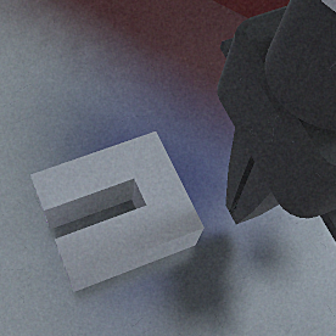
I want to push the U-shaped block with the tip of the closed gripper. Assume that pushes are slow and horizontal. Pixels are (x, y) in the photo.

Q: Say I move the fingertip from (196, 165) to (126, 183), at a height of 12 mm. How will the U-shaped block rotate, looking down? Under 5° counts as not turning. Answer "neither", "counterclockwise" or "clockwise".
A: counterclockwise
